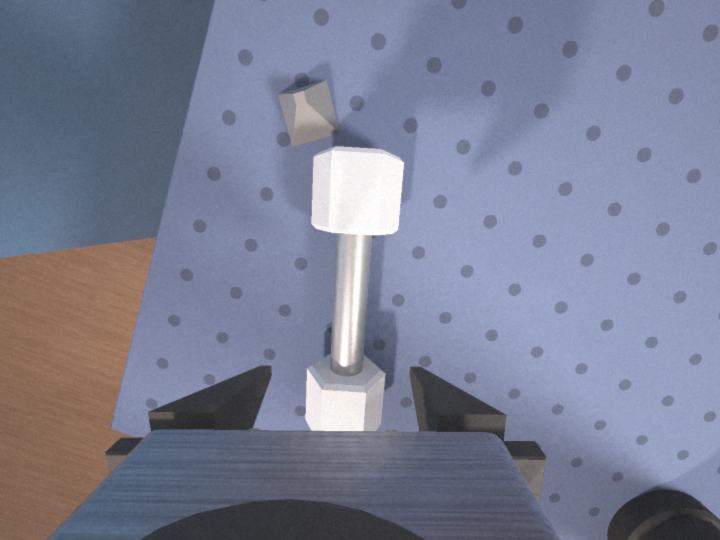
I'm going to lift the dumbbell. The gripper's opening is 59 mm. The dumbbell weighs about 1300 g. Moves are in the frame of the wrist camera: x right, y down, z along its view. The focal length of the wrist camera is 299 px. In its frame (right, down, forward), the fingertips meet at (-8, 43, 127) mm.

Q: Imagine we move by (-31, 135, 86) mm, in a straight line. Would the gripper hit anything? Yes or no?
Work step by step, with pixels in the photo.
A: Path of the gripper's tip: (340, 370) to (305, 519)
Height above the table: 110 mm to 53 mm
Nothing is in the way.
Answer: No
